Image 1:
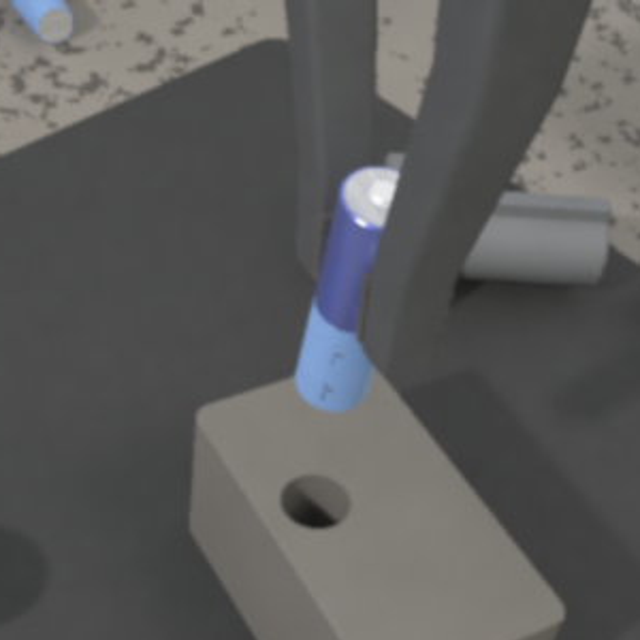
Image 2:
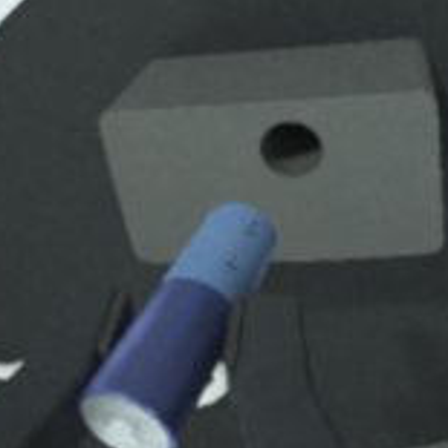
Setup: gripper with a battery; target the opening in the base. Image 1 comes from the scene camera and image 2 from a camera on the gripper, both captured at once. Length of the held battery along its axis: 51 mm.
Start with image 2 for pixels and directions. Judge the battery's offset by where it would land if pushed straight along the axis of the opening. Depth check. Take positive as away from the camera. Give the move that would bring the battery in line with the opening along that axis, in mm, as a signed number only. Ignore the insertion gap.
+2

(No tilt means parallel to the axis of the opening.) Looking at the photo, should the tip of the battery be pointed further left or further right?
It should be pointed further left.

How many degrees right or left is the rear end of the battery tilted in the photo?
7.9° left.

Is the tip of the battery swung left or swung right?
It's swung right.

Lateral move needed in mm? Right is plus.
5 mm

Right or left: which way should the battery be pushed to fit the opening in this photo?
It should be pushed to the right.

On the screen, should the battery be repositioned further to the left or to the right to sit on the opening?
It should be repositioned further to the right.
